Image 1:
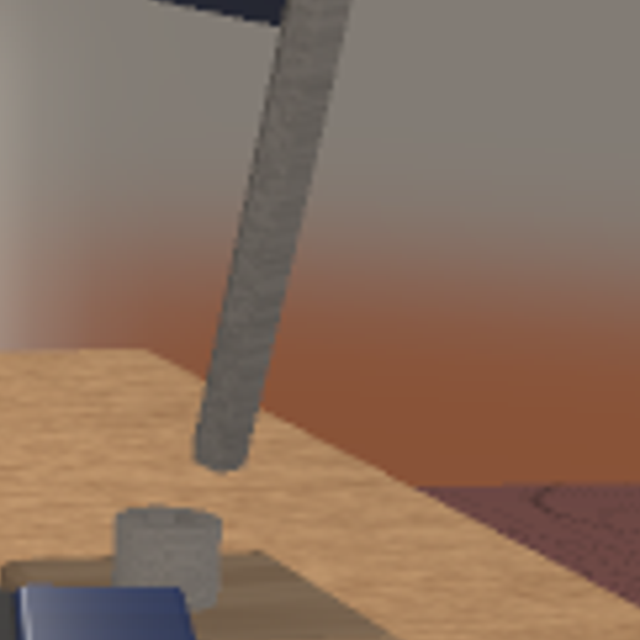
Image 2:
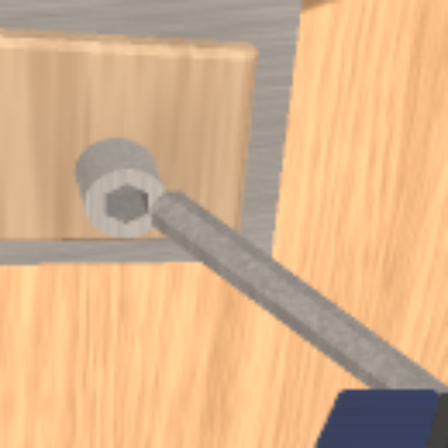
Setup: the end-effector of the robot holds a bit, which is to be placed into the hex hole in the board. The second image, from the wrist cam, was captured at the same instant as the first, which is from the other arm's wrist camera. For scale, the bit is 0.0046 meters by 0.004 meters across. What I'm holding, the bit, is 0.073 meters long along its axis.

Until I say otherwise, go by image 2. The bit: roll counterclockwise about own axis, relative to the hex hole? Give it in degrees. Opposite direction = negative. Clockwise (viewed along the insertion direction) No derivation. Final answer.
15

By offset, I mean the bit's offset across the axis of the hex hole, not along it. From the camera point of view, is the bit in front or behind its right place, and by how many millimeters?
In front, 1.8 mm

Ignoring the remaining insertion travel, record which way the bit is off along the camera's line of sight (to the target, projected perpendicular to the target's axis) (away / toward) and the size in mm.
Toward, 1.8 mm

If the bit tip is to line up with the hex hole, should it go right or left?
left

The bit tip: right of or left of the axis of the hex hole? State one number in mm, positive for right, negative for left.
3.5

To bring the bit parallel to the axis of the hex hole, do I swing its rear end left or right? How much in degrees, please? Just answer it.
left, 27°

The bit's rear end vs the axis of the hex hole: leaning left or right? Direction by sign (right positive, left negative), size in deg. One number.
27

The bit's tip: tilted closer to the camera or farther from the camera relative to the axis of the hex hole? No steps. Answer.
closer
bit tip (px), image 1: x=218, y=457
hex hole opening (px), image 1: x=168, y=517
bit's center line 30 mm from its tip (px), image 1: x=290, y=133
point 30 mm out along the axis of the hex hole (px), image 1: x=183, y=133
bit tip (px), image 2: x=164, y=207
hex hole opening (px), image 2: x=126, y=204
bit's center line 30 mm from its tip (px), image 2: x=374, y=362
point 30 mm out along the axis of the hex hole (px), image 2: x=184, y=375
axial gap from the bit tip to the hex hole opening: 5.3 mm
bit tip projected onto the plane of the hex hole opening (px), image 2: x=155, y=180
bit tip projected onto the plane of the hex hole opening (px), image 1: x=214, y=524

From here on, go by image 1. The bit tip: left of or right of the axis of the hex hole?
right

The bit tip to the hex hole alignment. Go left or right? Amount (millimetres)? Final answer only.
left, 3.6 mm

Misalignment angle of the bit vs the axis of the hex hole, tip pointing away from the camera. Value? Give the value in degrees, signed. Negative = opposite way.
29

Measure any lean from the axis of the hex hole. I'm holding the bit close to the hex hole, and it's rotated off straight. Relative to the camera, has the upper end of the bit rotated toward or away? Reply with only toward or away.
toward
